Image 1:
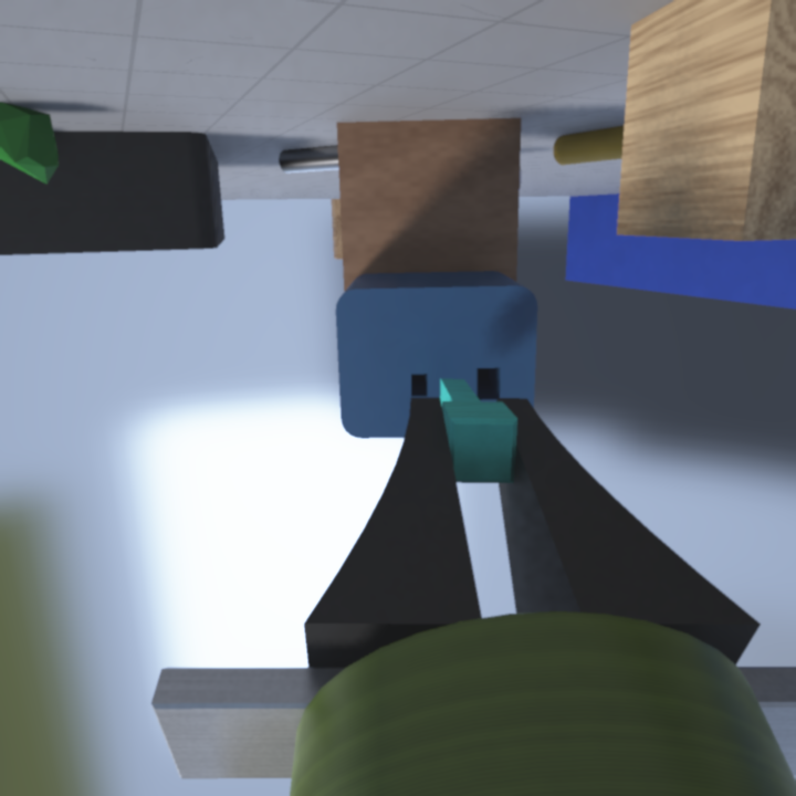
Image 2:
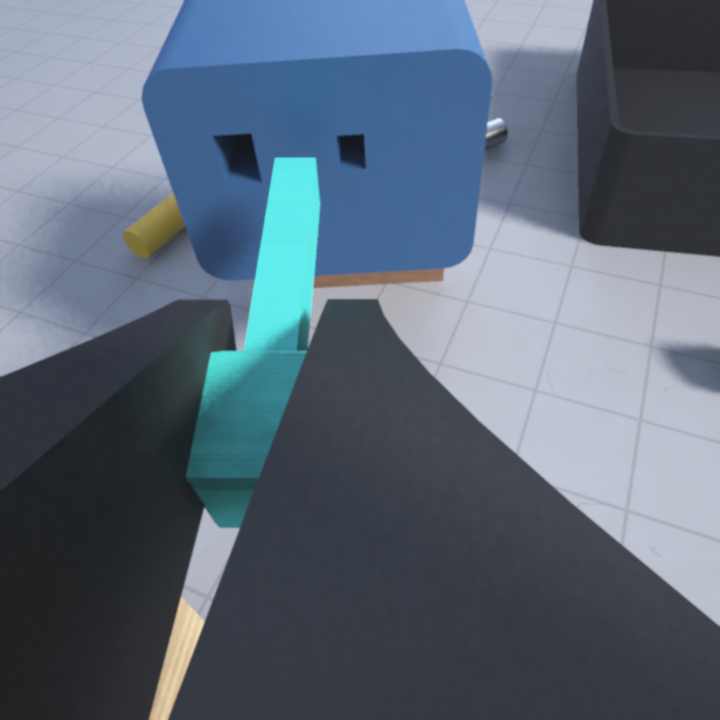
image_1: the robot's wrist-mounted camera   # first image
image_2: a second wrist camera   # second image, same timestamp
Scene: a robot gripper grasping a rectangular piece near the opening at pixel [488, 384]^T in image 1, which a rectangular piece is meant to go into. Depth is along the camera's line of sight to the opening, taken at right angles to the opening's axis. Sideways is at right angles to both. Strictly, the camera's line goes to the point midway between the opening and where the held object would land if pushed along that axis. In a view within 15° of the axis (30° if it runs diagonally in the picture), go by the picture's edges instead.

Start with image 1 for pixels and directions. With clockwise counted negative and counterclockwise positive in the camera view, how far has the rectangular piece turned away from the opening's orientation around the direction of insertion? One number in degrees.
-2°
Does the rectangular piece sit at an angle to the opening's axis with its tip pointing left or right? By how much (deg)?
Left, 4°
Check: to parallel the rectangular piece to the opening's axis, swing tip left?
No
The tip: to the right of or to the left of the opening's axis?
Left
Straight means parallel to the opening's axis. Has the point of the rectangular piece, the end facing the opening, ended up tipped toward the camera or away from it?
Away from it
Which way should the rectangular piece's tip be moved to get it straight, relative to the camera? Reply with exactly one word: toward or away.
toward
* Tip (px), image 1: [451, 395]
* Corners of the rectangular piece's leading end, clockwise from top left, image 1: [440, 378], [463, 379], [462, 411], [439, 411]
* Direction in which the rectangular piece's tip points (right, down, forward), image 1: [-0.02, -0.20, 0.98]
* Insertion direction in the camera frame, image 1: [0.01, -0.27, 0.96]
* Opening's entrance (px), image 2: [238, 159]
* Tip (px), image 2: [298, 182]
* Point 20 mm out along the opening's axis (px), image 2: [224, 225]
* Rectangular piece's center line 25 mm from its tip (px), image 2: [285, 287]
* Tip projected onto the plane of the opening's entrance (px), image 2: [300, 152]
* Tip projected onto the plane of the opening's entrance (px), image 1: [449, 386]
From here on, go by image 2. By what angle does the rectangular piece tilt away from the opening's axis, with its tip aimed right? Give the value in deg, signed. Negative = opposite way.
1
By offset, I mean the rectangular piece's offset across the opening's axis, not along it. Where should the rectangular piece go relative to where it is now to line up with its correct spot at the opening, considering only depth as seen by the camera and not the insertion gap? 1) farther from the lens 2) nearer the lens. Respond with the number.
1
